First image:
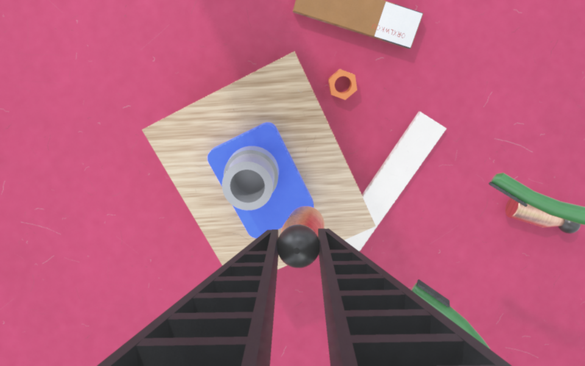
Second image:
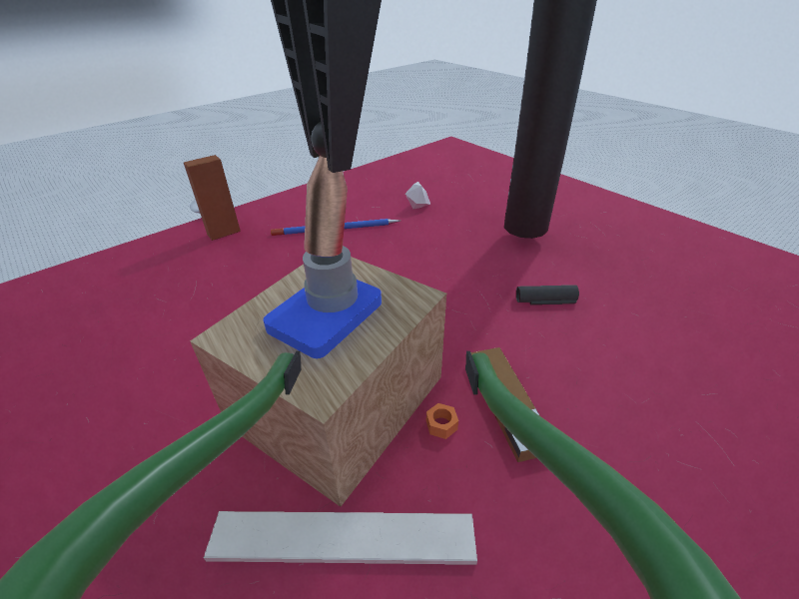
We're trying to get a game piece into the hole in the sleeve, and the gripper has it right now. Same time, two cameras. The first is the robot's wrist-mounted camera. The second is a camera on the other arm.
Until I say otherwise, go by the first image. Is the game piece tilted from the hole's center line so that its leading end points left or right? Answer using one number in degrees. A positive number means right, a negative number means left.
6
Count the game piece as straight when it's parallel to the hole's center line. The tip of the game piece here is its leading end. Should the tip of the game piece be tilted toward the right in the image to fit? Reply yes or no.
no
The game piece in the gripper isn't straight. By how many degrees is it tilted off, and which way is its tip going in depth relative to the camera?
12°, tip away from the camera
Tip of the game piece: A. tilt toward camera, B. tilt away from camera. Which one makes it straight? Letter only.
A
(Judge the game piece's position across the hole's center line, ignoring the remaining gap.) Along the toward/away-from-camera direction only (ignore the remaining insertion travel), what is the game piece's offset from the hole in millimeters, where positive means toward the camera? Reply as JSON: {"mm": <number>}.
{"mm": -7}
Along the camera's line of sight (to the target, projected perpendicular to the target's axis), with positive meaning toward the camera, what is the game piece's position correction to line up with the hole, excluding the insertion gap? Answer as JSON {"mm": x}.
{"mm": 7}
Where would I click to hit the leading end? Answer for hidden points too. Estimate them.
(305, 224)
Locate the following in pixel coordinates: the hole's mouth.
(247, 186)
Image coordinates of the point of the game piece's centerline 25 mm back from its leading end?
(302, 233)
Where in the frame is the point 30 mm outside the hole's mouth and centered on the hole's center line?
(240, 205)
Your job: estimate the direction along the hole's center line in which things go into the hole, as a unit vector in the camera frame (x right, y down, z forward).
[0.01, -0.29, 0.96]
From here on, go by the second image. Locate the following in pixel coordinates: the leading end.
(323, 249)
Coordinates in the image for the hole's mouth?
(326, 255)
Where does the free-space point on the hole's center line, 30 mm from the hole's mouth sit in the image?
(319, 207)
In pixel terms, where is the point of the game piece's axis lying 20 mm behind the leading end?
(325, 209)
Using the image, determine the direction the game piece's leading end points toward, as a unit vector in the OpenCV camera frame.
[-0.14, 0.87, 0.47]
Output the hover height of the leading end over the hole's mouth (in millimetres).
24
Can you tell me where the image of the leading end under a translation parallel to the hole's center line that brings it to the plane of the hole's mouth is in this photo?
(329, 290)
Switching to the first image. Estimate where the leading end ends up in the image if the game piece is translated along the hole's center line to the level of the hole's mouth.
(304, 206)
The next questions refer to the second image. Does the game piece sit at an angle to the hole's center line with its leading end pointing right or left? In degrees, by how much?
11 degrees left
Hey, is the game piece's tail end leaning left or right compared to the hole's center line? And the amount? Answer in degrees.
11 degrees right
